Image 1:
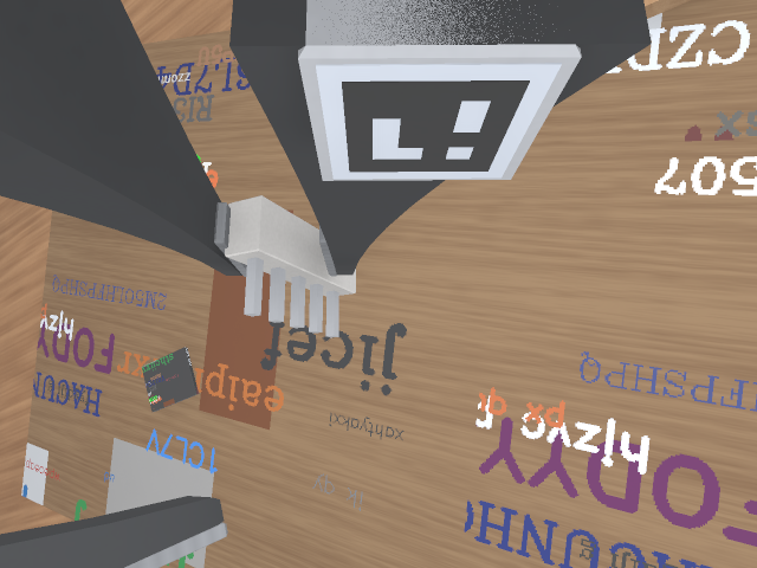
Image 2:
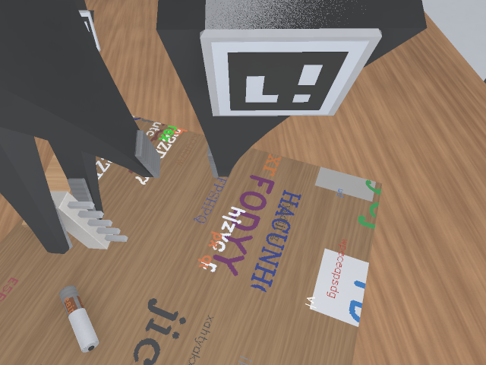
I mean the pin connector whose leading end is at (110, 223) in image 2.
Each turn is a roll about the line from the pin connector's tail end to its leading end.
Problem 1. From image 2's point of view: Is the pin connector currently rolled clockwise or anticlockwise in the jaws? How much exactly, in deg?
27 degrees anticlockwise
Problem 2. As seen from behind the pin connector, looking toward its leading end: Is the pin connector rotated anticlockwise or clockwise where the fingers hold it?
Clockwise
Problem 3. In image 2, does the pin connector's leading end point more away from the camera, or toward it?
Toward
